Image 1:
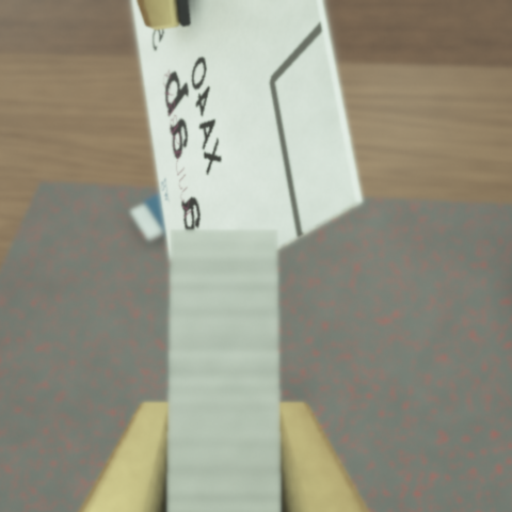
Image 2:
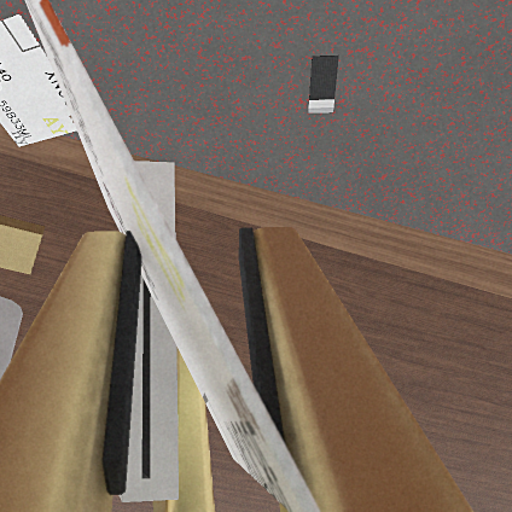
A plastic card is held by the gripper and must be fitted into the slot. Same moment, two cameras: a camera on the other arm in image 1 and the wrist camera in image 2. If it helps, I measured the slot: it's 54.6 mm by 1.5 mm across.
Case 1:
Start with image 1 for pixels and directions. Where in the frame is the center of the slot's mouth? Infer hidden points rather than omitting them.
(218, 289)
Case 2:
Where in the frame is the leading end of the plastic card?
(244, 268)
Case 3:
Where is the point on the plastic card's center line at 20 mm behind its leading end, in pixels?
(224, 146)
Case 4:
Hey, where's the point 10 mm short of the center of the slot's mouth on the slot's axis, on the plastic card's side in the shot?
(218, 225)
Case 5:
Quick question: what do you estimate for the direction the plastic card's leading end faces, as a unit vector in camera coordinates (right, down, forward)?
[0.16, 0.98, -0.13]
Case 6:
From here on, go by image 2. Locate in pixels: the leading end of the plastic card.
(168, 323)
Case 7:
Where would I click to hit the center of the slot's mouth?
(146, 326)
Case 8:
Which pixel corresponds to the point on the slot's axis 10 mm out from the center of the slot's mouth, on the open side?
(151, 318)
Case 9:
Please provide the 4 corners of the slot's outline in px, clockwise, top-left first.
(143, 200), (150, 200), (150, 473), (141, 473)
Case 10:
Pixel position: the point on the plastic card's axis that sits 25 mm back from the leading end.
(162, 301)
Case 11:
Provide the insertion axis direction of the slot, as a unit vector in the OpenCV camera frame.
[-0.16, 0.39, 0.90]
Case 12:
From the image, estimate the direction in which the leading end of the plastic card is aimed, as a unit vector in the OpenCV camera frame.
[-0.01, 0.39, 0.92]
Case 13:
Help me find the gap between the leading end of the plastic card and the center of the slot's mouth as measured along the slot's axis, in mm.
3.2
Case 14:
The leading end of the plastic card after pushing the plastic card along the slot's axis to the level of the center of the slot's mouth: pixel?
(166, 325)
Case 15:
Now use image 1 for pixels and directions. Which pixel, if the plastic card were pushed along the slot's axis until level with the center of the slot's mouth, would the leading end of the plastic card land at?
(244, 289)
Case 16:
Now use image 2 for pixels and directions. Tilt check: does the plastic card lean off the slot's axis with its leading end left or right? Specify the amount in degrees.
9° right
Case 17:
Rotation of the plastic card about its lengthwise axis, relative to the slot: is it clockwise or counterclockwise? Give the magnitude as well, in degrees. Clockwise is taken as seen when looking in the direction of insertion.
26° counterclockwise
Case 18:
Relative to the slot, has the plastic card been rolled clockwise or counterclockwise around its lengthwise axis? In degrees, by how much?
26° counterclockwise
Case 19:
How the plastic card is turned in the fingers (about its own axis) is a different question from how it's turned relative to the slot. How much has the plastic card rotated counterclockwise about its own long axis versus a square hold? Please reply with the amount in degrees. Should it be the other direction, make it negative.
26
